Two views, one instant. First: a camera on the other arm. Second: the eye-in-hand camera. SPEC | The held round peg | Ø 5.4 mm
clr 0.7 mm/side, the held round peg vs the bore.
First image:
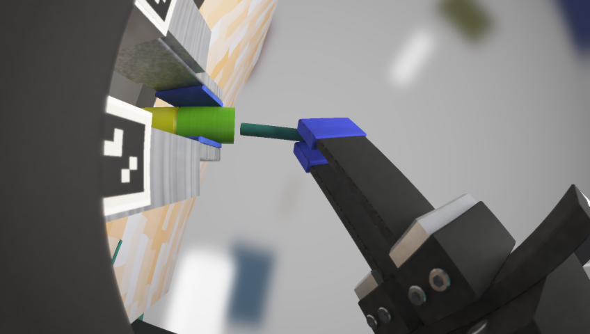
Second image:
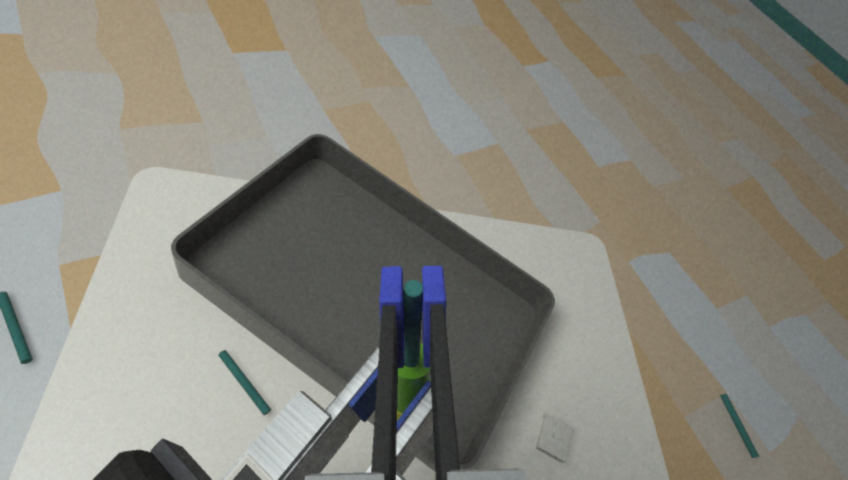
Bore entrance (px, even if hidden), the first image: x=234, y=125
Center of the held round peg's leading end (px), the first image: x=240, y=128
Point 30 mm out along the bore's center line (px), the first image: x=299, y=128
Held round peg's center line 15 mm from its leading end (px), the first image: x=275, y=132
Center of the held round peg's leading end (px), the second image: x=411, y=360
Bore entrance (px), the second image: x=410, y=359
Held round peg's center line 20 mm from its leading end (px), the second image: x=412, y=334
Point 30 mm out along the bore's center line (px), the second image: x=414, y=303
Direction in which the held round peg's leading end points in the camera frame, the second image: [-0.03, 0.61, 0.79]
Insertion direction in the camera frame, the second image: [-0.06, 0.75, 0.66]
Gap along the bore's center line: 2.9 mm
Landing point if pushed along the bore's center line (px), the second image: x=411, y=365
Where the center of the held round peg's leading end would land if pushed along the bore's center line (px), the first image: x=234, y=128
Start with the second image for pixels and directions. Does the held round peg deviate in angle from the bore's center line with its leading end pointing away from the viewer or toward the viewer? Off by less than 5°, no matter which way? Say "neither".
Away
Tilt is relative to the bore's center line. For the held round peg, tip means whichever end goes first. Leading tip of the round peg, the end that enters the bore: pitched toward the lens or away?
Away
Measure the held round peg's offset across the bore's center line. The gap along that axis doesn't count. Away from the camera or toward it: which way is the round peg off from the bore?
toward
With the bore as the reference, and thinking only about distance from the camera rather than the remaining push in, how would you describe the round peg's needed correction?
Further from the camera
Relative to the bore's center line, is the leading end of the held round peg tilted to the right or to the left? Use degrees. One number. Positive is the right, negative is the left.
1
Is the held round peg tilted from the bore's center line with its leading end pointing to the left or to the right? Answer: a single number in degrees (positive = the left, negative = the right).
-1
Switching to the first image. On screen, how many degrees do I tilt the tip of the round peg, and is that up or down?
4°, down
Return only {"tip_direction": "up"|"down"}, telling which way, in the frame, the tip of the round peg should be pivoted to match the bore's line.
{"tip_direction": "down"}
